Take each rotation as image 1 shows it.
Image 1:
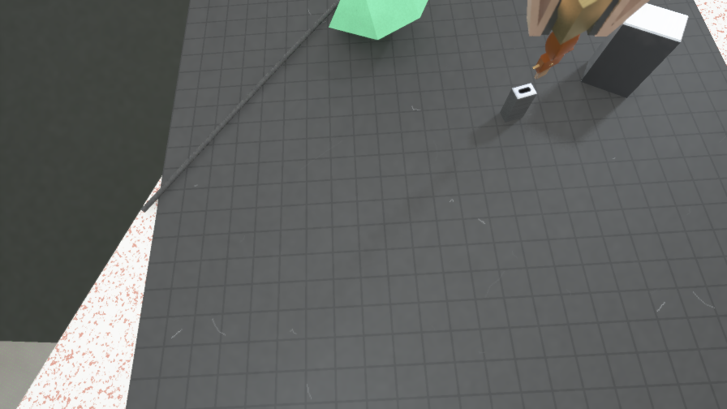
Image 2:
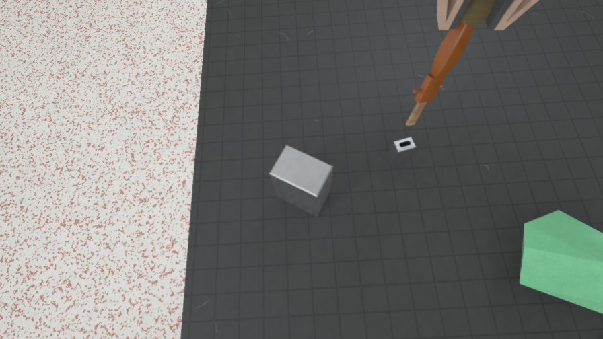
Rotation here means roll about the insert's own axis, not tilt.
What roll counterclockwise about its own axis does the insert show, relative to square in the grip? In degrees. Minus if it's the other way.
29

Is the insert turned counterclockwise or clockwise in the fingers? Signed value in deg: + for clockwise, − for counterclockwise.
-29
